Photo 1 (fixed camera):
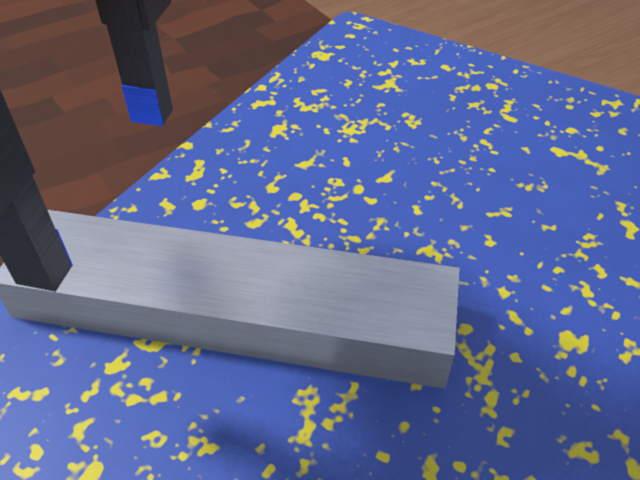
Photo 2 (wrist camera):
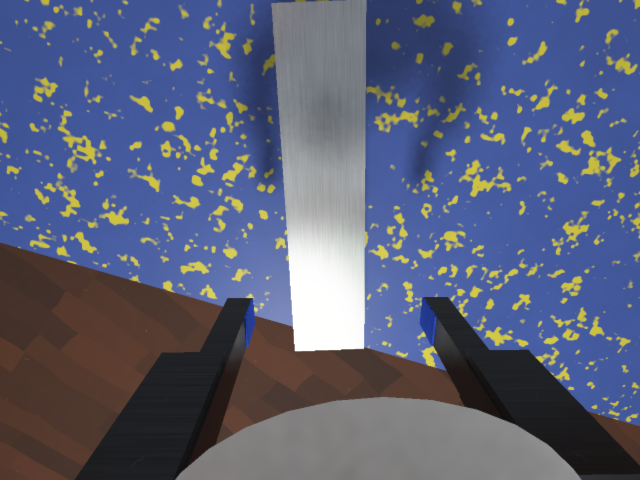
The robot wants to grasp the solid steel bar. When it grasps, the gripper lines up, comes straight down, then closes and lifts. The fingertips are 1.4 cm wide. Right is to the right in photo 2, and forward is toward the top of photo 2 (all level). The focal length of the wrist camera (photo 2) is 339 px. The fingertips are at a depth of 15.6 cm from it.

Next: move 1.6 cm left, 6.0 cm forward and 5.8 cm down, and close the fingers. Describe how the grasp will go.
It swings in the fingers, since they grip too far from its center of mass.

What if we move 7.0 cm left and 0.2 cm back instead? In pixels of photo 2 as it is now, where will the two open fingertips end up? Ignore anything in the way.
(102, 315) and (269, 314)

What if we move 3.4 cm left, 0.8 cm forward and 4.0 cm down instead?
(204, 262) and (341, 262)

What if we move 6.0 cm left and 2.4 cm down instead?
(147, 288) and (293, 287)

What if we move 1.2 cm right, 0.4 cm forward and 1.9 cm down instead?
(283, 286) and (434, 285)
